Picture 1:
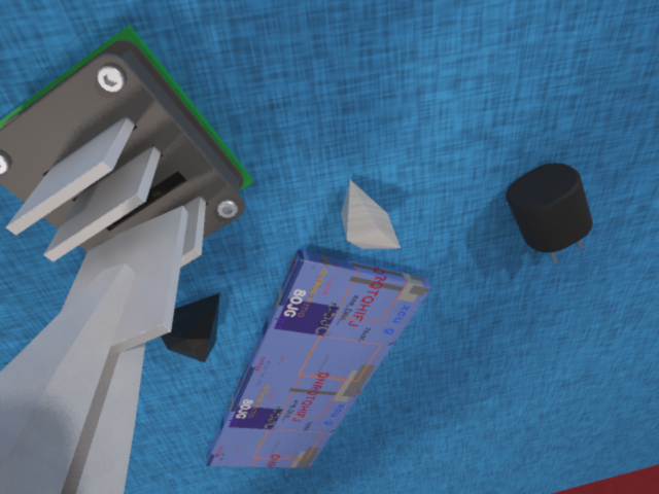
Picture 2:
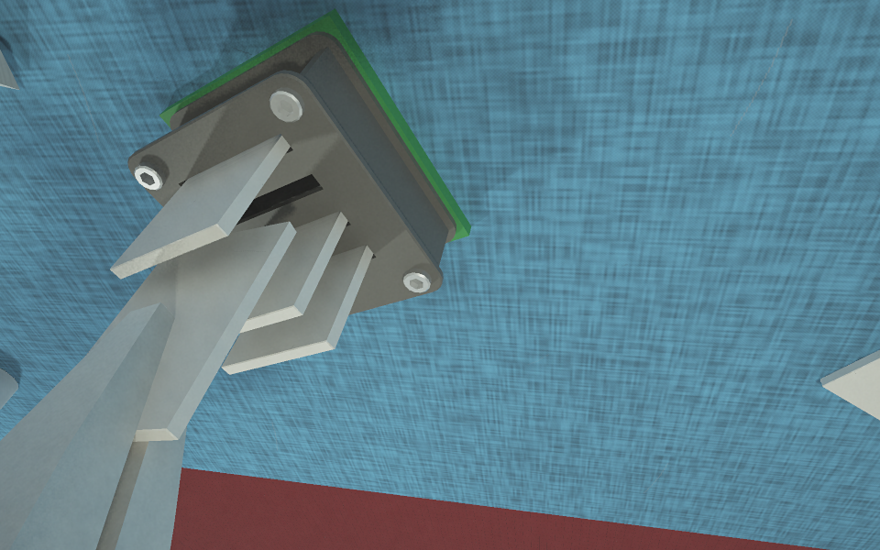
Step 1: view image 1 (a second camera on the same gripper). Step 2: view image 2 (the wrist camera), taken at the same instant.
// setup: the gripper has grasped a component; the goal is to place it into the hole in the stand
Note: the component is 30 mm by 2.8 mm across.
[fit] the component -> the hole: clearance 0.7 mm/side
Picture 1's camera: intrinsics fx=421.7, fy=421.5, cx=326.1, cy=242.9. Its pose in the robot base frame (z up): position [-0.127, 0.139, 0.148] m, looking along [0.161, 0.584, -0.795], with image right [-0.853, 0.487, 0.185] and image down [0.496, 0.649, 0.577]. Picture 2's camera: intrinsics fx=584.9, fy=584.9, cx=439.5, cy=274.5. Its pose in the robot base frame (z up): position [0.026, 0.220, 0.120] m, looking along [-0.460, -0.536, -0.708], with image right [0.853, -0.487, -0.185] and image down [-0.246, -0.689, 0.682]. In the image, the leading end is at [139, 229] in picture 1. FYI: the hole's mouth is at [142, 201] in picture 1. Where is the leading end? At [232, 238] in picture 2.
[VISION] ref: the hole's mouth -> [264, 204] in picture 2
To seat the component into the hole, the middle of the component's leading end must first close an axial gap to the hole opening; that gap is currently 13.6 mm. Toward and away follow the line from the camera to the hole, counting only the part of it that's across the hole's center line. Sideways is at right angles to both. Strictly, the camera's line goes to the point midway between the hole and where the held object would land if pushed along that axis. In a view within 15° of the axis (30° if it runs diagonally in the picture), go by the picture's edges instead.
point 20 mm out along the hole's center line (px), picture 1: [131, 238]
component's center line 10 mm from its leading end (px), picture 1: [132, 249]
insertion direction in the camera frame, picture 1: [-0.18, -0.58, 0.80]
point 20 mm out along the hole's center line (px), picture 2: [224, 264]
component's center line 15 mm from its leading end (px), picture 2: [197, 289]
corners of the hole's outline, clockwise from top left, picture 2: [210, 217], [311, 173], [323, 189], [222, 230]
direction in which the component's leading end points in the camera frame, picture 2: [0.18, -0.68, 0.71]
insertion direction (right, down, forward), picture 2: [0.18, -0.68, 0.71]
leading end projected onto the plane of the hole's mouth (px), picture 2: [259, 198]
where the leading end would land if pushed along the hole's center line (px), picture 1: [146, 205]
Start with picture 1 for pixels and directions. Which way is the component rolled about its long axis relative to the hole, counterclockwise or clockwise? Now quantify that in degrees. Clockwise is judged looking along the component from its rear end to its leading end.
clockwise, 9°
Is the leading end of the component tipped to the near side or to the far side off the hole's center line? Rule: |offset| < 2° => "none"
none
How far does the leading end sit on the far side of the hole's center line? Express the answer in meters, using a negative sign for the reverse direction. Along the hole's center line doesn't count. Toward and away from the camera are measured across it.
0.001
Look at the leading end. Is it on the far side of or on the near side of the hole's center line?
far side
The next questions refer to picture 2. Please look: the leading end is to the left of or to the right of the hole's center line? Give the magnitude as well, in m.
left, 0.001 m
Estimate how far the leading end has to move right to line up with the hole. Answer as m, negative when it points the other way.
0.001
